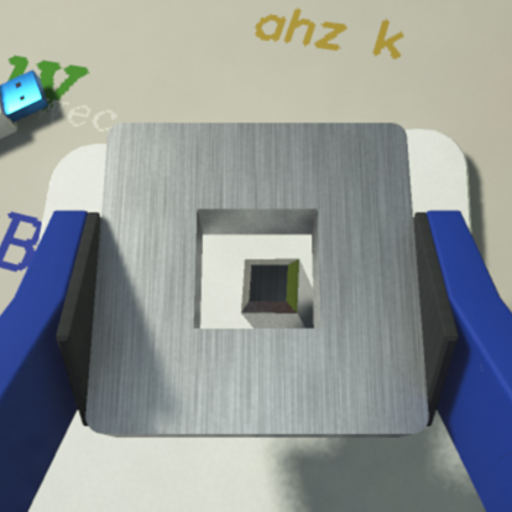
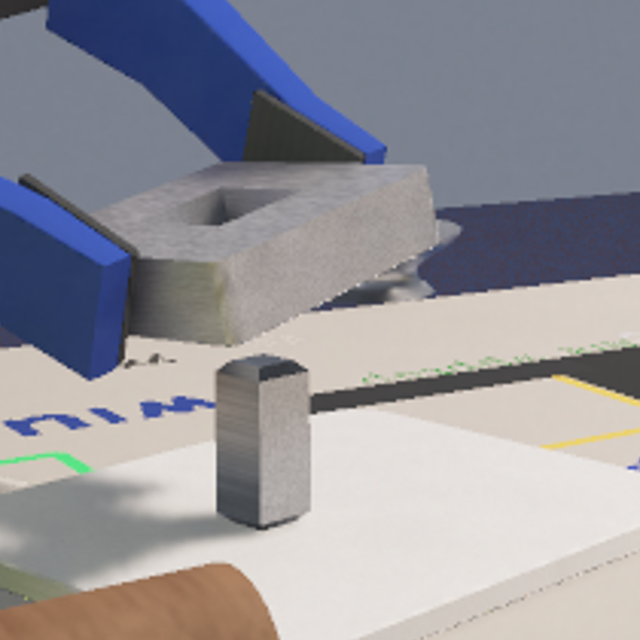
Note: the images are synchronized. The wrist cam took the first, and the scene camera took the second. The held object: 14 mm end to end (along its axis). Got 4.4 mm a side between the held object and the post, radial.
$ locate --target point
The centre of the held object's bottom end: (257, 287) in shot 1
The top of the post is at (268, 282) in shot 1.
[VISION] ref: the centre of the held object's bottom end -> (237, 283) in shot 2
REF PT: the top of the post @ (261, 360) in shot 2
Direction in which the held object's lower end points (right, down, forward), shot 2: [0.15, 0.94, 0.30]
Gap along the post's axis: 13.3 mm
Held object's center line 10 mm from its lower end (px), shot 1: (257, 273)
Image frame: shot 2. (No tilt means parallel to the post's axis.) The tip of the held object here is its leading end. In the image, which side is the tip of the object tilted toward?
Right
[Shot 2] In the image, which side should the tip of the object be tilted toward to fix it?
Left
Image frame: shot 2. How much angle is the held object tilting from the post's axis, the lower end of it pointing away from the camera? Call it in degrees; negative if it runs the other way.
6
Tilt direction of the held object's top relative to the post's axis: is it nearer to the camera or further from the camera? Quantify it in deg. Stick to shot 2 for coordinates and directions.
6 deg nearer
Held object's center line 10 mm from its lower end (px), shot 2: (225, 229)
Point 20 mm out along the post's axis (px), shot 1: (247, 248)
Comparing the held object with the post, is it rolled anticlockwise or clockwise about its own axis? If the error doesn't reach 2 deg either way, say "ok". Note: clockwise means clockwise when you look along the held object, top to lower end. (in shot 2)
Anticlockwise
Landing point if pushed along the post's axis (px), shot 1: (270, 307)
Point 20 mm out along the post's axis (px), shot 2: (260, 248)
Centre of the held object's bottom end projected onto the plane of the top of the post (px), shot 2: (238, 356)
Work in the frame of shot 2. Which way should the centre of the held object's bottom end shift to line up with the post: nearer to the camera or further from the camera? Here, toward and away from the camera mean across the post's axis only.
Nearer
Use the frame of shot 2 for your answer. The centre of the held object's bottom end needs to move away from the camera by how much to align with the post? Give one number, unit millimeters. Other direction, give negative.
-3.5
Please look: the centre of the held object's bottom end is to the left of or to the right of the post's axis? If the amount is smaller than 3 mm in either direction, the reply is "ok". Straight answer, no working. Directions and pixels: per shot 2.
Left
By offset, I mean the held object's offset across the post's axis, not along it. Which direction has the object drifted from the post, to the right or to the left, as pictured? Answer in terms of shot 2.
It has drifted to the left.
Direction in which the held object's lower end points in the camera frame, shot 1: [0.00, 0.33, 0.94]
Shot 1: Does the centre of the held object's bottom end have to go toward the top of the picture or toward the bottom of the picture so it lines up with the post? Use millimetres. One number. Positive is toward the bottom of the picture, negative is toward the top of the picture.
-5.3
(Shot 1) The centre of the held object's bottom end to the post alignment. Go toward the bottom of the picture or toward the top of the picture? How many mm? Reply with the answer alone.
5.3 mm up
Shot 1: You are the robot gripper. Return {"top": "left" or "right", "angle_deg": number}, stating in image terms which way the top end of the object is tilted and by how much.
{"top": "right", "angle_deg": 12}
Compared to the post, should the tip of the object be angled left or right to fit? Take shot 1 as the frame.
Right.
